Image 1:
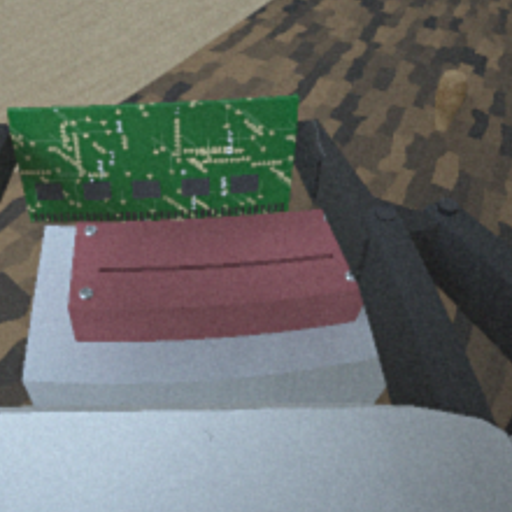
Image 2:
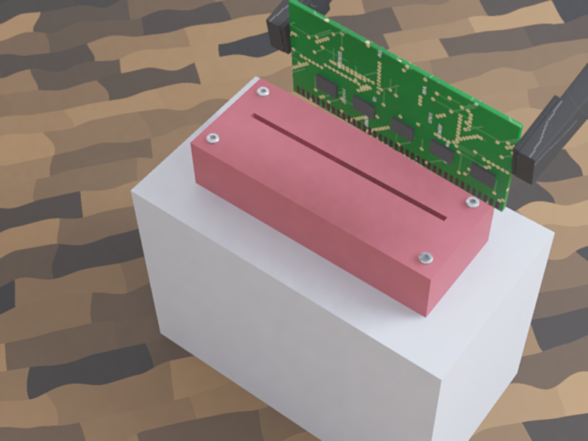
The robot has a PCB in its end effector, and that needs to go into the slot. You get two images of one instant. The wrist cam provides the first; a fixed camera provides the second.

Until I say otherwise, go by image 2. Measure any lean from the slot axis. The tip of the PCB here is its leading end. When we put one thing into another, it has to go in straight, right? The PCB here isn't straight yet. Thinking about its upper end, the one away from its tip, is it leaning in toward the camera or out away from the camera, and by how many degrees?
In toward the camera, 5 degrees.
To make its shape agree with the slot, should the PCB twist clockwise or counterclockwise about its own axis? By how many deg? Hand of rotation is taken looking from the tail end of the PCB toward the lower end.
counterclockwise, 1°
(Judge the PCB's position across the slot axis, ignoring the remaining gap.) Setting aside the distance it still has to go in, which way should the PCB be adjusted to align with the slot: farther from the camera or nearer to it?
Farther
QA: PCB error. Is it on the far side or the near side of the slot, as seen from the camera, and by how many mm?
Near side, 12 mm
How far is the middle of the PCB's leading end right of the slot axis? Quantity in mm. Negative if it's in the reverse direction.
16
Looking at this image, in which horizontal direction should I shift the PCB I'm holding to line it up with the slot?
To the left.
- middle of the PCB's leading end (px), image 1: [158, 219]
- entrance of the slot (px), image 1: [219, 266]
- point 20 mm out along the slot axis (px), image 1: [224, 225]
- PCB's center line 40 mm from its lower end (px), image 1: [151, 104]
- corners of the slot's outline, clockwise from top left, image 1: [103, 267], [328, 253], [330, 257], [102, 272]
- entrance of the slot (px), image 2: [344, 164]
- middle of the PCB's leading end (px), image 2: [394, 147]
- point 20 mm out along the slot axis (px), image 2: [345, 122]
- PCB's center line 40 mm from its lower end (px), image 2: [400, 60]
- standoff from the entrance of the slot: 22 mm
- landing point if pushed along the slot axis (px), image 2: [391, 194]
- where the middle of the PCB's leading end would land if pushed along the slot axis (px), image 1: [159, 264]
